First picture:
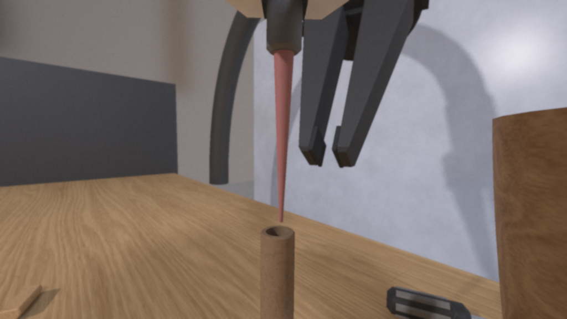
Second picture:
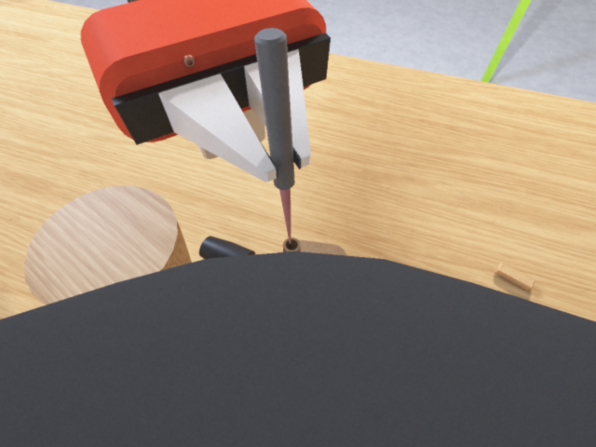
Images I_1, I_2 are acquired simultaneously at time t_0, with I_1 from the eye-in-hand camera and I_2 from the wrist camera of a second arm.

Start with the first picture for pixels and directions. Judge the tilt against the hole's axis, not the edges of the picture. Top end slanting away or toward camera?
toward
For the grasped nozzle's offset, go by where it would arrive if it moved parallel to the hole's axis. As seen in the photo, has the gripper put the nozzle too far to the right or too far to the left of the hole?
It has put it too far to the right.
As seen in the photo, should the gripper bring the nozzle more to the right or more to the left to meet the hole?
It should bring it more to the left.
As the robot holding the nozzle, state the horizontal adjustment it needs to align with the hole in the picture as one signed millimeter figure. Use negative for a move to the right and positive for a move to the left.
+1.0 mm
